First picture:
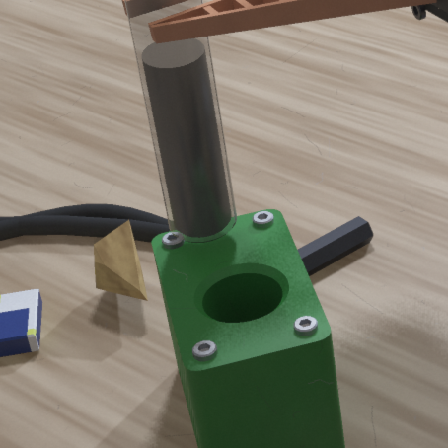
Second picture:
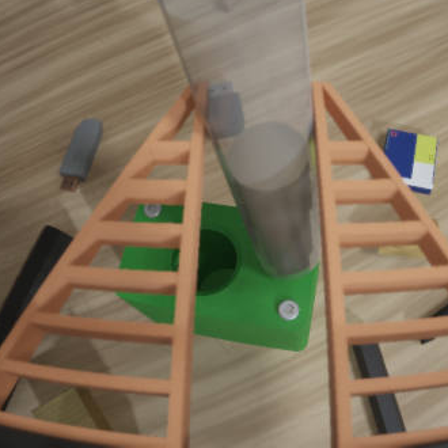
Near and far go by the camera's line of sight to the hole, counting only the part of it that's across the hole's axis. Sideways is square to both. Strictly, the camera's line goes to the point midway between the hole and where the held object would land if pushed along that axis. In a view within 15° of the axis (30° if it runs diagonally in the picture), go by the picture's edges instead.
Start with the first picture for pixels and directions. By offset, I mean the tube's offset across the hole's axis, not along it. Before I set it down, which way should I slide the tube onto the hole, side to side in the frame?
Right
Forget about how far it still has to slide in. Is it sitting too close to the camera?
No
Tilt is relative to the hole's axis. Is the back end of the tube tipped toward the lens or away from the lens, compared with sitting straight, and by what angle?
Toward the lens, 2°
